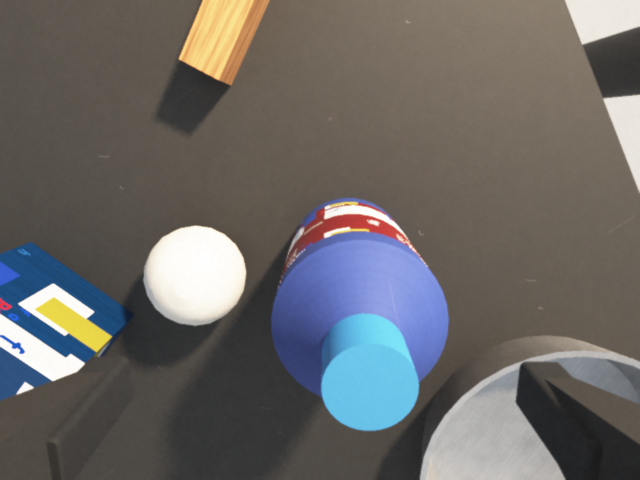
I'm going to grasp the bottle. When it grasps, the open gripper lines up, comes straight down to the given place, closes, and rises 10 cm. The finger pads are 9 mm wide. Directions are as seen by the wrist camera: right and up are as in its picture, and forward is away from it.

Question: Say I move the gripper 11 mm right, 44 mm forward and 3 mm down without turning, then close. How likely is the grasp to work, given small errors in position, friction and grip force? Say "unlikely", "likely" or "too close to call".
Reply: likely
